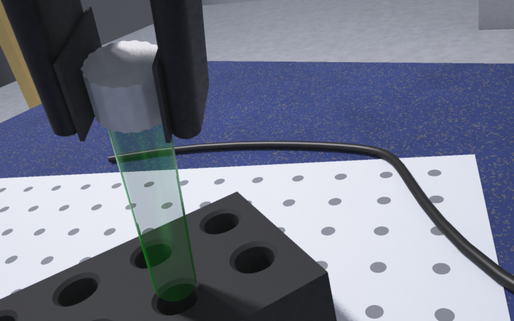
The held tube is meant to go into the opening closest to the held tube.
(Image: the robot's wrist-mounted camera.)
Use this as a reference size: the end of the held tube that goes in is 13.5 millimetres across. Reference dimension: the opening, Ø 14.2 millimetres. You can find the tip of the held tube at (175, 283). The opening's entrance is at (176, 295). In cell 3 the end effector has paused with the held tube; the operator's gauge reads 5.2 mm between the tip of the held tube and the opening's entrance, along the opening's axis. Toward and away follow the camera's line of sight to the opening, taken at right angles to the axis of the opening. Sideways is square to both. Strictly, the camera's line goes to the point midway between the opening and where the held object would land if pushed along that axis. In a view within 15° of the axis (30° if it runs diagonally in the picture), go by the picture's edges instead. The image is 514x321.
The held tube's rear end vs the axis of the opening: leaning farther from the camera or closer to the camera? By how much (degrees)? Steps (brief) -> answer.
If it were straight, the held tube would be seen about 52° from end-on
It's seen about 32° from end-on
Its rear end leans 52 - 32 = 20° closer to the camera, so its lower end points farther from the camera
Answer: 20 degrees closer

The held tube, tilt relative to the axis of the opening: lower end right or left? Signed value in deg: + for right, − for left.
-4

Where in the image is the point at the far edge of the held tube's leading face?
(170, 268)

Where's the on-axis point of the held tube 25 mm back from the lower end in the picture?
(164, 236)

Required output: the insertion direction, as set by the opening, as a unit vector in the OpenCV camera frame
[0.21, 0.87, 0.46]

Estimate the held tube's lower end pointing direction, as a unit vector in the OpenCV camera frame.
[0.00, 0.71, 0.70]

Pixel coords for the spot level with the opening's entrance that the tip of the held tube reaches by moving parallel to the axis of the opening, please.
(179, 295)
